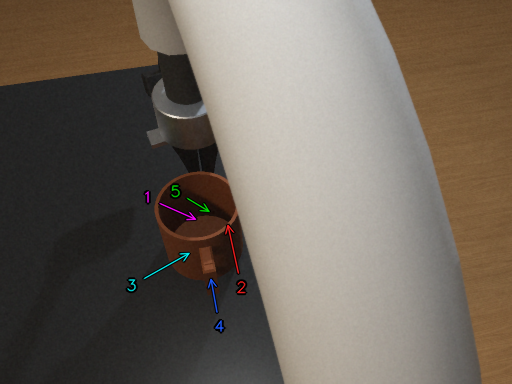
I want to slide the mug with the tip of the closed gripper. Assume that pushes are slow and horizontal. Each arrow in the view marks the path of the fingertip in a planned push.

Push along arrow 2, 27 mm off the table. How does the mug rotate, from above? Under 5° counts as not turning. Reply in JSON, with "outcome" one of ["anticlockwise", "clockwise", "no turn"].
{"outcome": "anticlockwise"}

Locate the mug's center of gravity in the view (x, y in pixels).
[202, 234]
